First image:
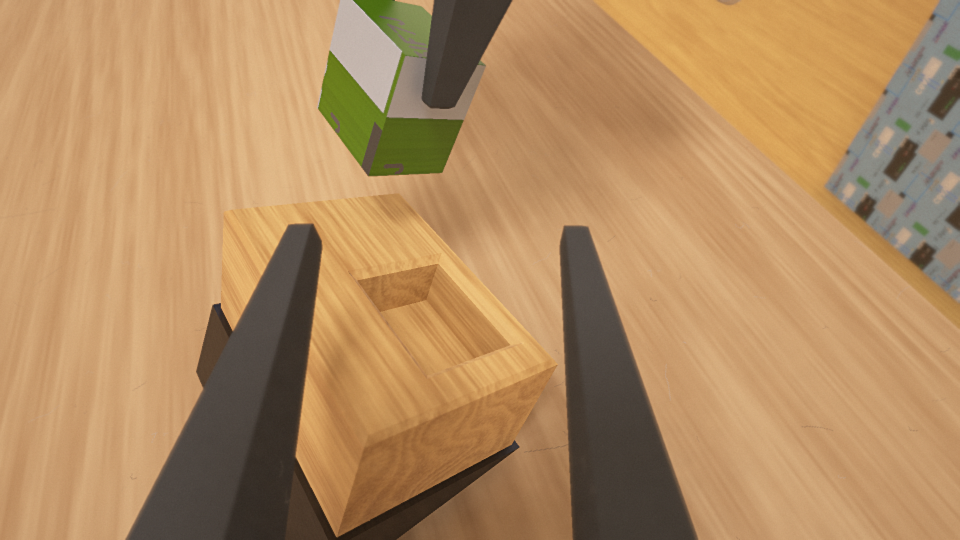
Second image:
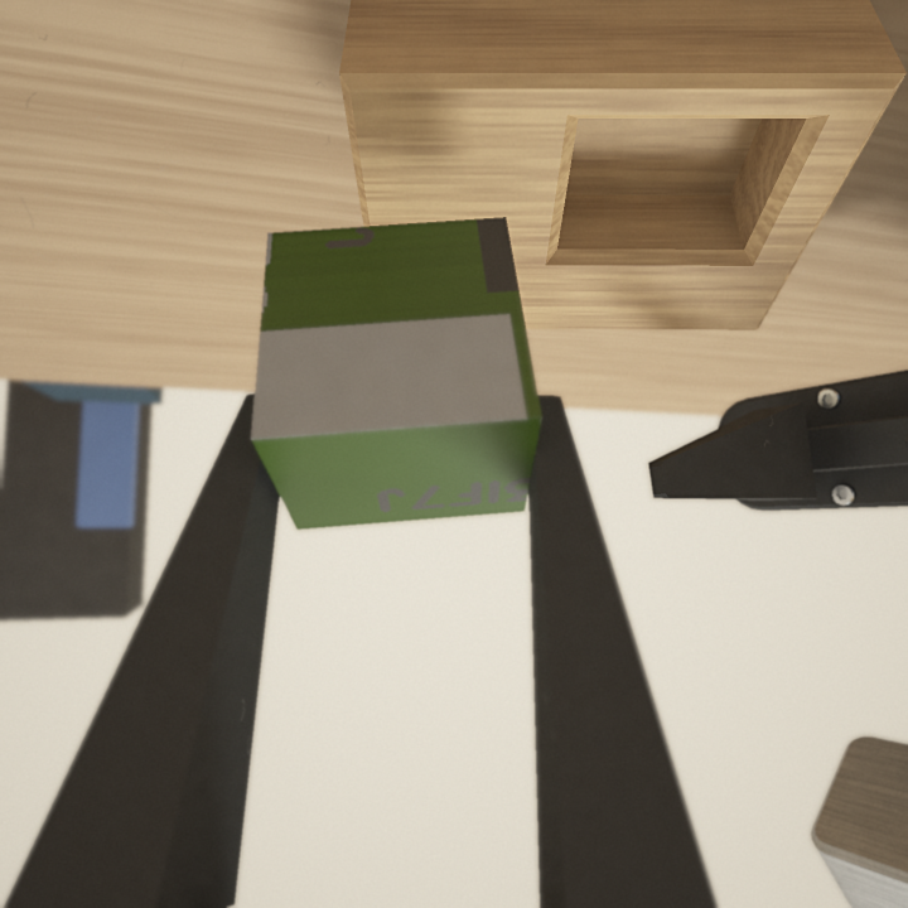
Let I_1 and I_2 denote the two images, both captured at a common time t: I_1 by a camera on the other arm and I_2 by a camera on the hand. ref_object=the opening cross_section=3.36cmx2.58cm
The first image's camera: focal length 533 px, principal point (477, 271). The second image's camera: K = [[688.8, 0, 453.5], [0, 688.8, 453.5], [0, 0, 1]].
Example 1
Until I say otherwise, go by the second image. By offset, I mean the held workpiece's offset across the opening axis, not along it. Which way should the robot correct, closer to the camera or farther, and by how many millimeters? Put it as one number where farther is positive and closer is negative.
+10 mm
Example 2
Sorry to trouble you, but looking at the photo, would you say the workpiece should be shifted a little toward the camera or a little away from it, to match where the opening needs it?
away
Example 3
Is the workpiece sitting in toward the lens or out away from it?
in
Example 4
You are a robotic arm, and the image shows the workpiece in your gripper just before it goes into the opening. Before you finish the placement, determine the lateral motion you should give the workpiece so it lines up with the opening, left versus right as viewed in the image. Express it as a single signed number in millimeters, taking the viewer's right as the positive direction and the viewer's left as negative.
+42 mm
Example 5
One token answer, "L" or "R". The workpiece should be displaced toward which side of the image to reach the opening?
R
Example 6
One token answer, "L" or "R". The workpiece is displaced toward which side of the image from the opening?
L
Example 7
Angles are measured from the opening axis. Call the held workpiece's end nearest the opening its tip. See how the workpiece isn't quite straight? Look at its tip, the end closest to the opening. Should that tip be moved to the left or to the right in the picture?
Right
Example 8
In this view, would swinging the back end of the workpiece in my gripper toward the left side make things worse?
No
